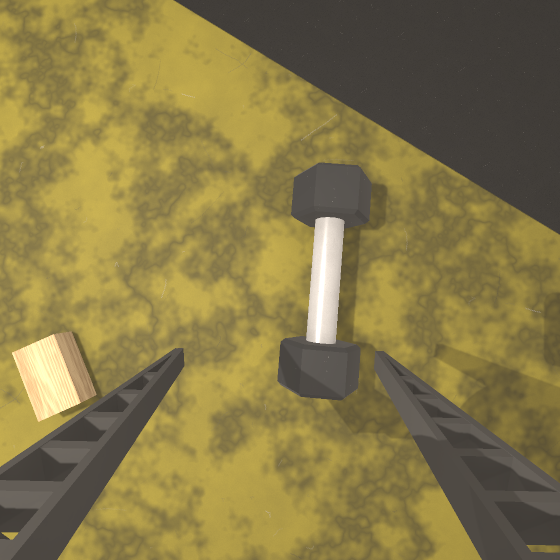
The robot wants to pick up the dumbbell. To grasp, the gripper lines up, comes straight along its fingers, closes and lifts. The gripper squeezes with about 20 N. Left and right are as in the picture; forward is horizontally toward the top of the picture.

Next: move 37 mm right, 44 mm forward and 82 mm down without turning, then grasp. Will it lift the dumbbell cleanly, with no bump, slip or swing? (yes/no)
no

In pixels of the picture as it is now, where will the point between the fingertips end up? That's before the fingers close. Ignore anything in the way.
(326, 283)

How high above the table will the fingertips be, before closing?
37 mm

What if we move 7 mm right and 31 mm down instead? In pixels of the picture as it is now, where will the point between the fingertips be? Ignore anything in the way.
(290, 348)

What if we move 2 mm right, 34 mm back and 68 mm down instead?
(283, 387)

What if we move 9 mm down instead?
(279, 355)

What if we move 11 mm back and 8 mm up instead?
(278, 383)

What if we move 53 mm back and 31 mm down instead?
(279, 435)

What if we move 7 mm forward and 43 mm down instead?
(280, 335)

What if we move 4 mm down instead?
(278, 357)

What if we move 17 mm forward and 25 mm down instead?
(279, 322)
